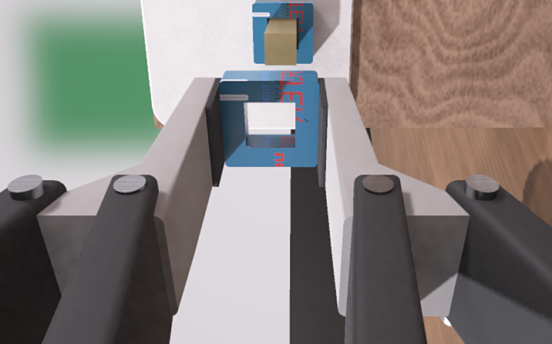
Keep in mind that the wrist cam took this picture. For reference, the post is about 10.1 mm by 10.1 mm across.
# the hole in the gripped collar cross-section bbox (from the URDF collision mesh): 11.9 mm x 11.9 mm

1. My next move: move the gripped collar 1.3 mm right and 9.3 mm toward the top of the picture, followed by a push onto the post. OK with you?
No. Swing the gripped collar's back end 7° toward the top of the picture, pivoting on its leading end. Then make that move, and push it straight on.
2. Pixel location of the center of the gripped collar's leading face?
x=271, y=113
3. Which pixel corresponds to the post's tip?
x=280, y=49
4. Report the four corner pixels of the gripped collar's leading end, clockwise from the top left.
x=223, y=70, x=317, y=70, x=316, y=152, x=228, y=152
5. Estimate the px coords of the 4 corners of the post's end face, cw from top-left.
x=264, y=33, x=296, y=33, x=296, y=65, x=264, y=65
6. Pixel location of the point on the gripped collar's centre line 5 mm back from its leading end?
x=270, y=121
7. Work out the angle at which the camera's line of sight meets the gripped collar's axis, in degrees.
25
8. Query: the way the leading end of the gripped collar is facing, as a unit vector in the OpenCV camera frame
[0.00, -0.45, 0.89]
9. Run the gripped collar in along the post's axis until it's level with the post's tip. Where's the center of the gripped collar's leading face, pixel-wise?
x=276, y=78
